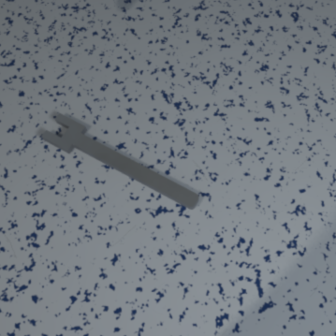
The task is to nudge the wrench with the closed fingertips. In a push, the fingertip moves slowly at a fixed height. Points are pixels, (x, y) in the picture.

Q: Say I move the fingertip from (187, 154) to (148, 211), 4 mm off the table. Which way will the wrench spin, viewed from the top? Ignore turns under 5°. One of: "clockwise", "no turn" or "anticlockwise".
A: clockwise
